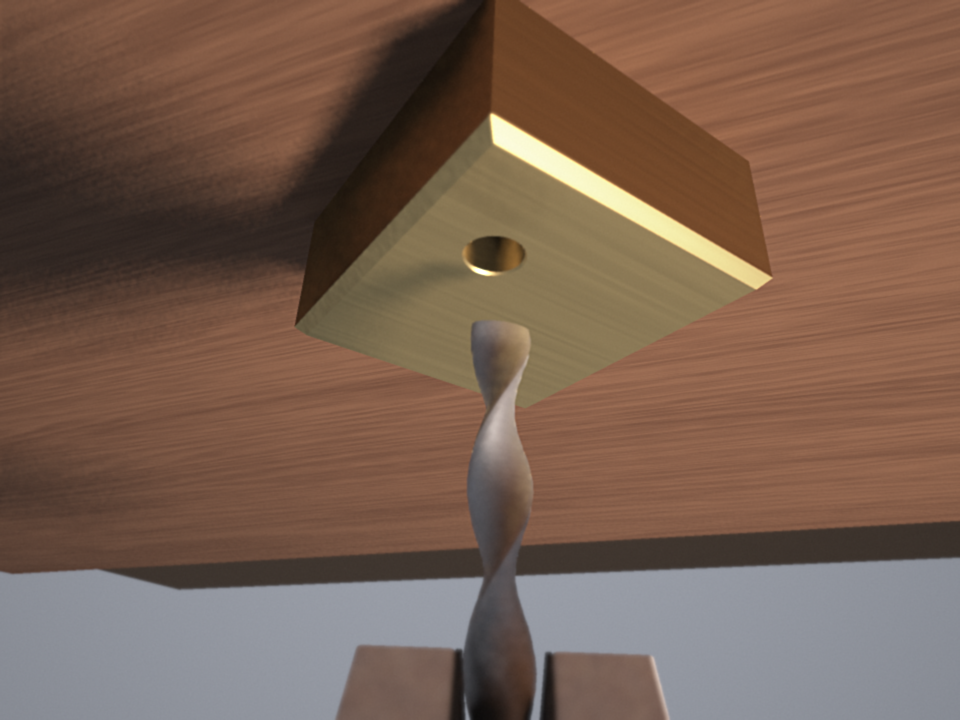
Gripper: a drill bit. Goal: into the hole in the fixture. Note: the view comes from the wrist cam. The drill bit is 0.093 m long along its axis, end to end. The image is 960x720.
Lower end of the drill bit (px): (500, 328)
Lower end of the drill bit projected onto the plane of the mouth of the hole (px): (502, 254)

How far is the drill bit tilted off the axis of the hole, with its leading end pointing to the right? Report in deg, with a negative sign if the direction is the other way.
-1

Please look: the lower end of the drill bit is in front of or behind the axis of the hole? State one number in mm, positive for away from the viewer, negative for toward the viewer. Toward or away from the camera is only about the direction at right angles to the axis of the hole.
-0.4
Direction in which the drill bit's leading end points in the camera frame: [0.02, -0.89, 0.45]
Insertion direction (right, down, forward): [0.04, -0.88, 0.47]

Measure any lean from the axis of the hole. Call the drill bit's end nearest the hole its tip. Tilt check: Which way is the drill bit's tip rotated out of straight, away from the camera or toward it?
The tip is rotated 2° toward the camera.

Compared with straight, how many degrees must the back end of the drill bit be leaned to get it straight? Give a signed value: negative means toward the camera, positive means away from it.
-2°
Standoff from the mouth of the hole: 11.7 mm

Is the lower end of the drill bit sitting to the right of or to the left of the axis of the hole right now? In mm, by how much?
1.1 mm right

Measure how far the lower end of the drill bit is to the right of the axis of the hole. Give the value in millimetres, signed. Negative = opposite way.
1.1
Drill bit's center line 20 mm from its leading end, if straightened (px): (496, 477)
